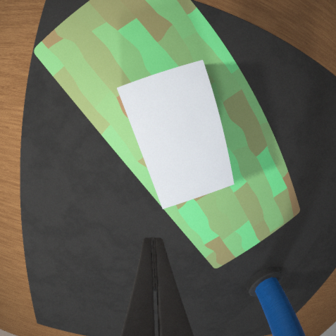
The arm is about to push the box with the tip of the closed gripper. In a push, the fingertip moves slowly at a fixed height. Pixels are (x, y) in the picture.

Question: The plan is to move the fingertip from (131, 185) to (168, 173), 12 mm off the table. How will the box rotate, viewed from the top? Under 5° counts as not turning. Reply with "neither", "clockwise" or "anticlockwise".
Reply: anticlockwise
